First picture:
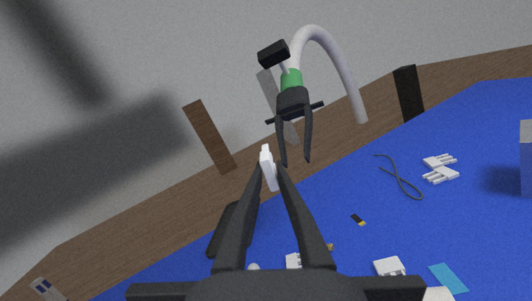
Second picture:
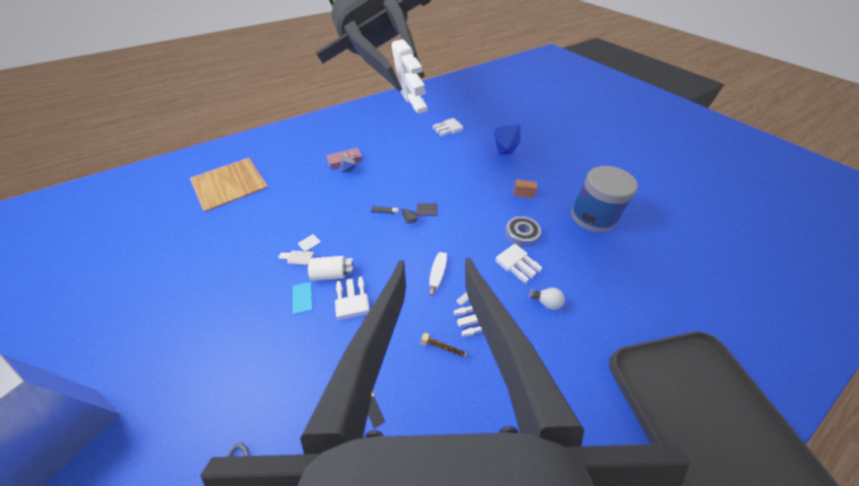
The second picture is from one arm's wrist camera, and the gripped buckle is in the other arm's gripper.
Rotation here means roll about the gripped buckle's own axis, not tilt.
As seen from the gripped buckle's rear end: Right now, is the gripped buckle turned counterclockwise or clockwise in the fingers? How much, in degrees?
counterclockwise, 16.1°
